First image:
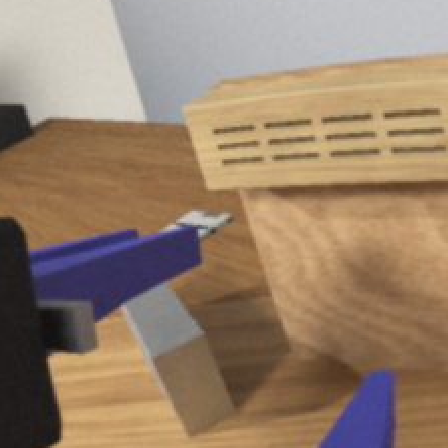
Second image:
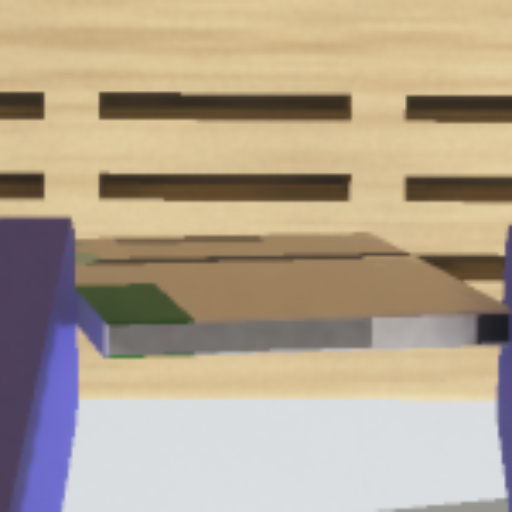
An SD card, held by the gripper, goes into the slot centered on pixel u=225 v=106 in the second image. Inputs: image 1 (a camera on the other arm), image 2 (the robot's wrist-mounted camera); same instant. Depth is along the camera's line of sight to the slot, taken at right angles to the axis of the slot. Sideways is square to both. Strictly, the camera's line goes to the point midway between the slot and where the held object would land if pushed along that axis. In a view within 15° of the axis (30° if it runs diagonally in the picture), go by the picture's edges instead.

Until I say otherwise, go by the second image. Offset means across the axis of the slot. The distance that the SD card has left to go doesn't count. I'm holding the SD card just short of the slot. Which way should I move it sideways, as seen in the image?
Right.
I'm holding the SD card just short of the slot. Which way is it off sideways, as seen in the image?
Left.
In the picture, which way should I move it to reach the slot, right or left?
right
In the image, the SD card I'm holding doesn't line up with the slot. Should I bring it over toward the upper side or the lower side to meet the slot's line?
upper
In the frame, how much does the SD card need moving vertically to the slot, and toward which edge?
4 mm, toward the top edge
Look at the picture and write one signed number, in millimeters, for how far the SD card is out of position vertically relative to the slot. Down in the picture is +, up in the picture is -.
+4 mm
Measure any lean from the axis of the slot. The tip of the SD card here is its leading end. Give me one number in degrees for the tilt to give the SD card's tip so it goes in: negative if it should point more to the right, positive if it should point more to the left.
-11.5°
